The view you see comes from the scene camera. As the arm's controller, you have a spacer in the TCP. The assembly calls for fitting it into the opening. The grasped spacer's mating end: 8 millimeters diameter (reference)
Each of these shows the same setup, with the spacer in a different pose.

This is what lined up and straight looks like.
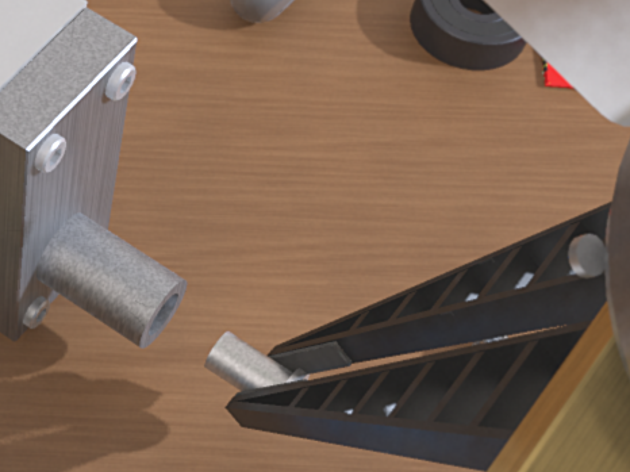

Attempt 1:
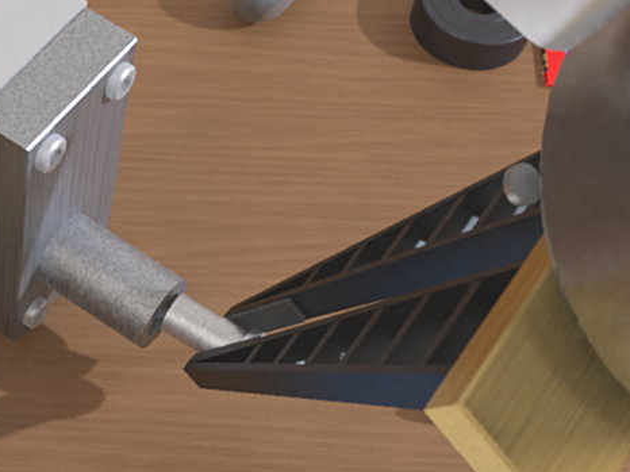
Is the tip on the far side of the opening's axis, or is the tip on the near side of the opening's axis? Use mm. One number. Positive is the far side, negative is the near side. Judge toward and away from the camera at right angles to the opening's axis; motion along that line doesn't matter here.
-2.3
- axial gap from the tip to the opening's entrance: 1.7 mm

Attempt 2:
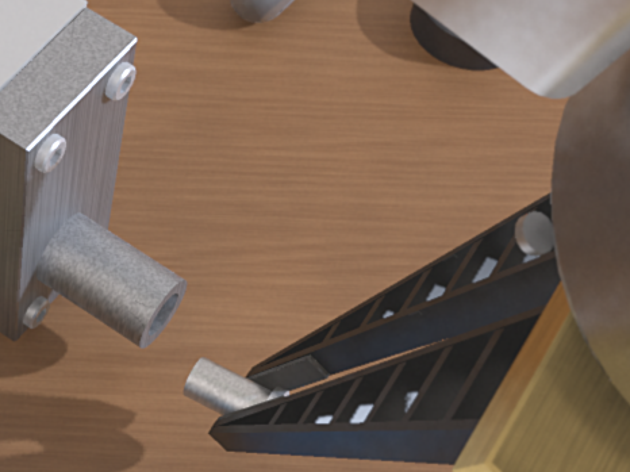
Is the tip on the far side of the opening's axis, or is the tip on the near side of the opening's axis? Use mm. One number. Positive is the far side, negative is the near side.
-3.3
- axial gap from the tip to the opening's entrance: 12.0 mm

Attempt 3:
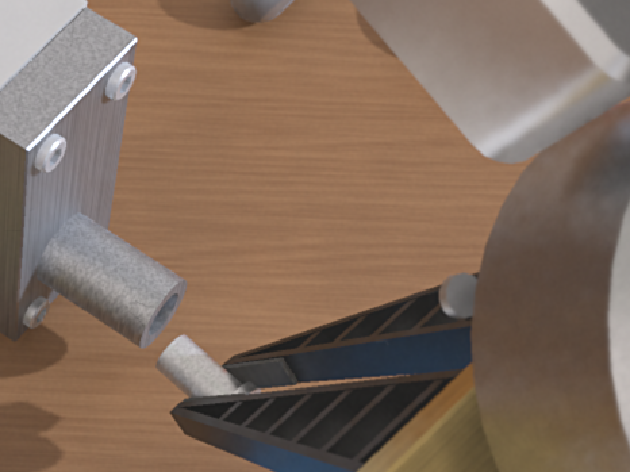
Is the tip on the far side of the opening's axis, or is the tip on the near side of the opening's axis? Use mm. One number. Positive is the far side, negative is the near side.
-10.1
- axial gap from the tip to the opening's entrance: 7.4 mm

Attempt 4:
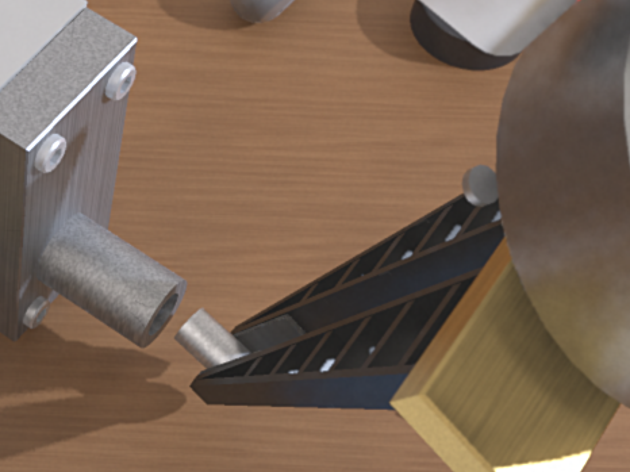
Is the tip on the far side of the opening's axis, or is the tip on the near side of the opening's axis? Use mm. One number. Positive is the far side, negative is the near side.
4.9
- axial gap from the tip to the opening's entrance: 3.8 mm

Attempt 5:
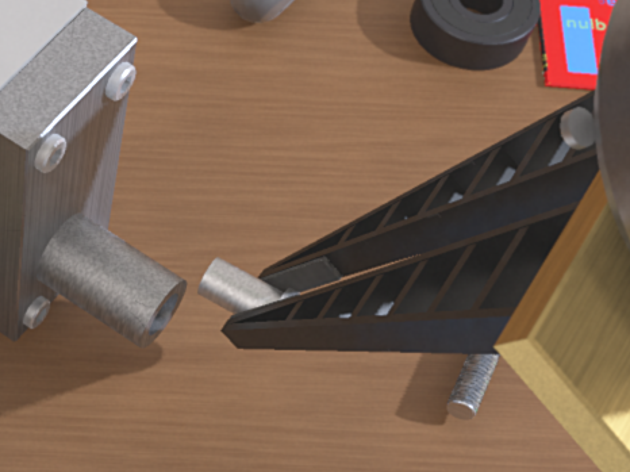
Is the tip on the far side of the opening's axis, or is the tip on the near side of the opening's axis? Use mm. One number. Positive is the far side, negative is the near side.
6.5
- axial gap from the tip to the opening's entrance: 1.6 mm

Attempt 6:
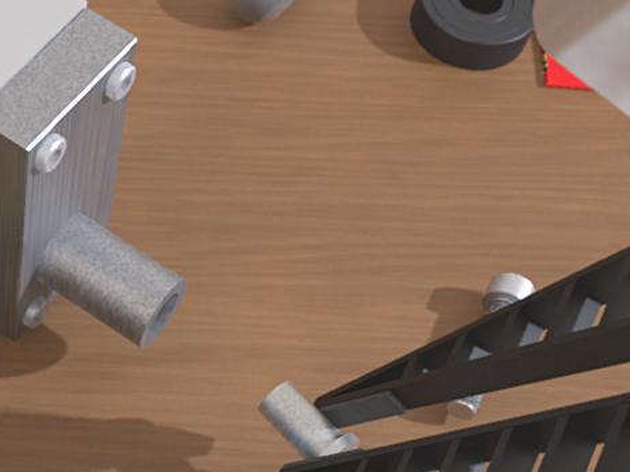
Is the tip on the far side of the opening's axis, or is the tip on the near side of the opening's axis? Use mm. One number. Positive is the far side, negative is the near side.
0.8
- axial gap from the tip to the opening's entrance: 25.8 mm

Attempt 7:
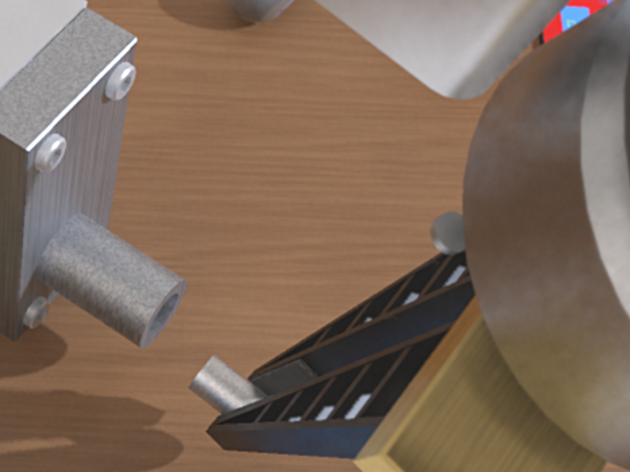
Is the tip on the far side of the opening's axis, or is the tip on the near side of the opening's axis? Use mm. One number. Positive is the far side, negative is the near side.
-1.0
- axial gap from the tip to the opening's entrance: 12.3 mm
